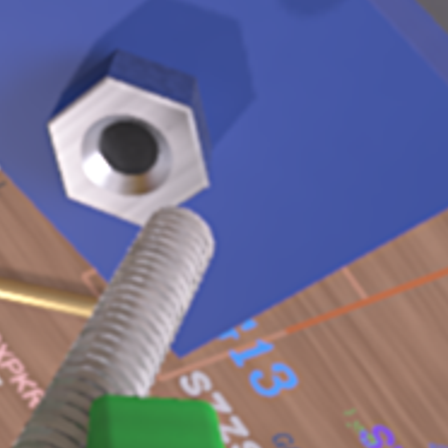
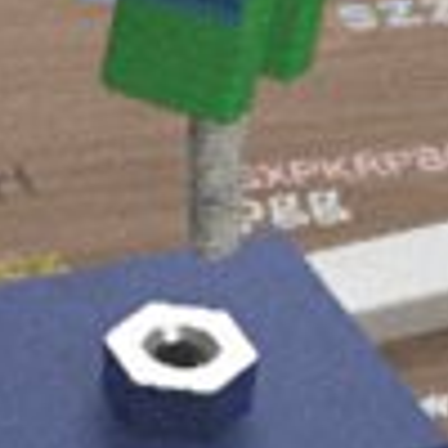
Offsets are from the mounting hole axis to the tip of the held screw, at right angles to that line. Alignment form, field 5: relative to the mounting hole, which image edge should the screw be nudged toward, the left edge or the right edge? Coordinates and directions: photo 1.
Left edge
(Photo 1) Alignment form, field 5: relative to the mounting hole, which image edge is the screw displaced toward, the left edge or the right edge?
Right edge
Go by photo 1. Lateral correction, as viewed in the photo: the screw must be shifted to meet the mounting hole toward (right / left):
Left
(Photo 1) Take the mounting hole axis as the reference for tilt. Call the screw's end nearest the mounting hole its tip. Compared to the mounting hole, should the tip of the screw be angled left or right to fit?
Left.
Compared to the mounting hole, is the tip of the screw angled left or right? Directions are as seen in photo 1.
Right.
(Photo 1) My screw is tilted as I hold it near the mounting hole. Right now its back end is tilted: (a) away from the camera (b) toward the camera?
a
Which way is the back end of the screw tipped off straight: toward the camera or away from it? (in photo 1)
The back end is tipped away from the camera.
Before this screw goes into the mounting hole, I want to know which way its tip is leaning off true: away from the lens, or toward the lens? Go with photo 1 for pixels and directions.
Toward the lens
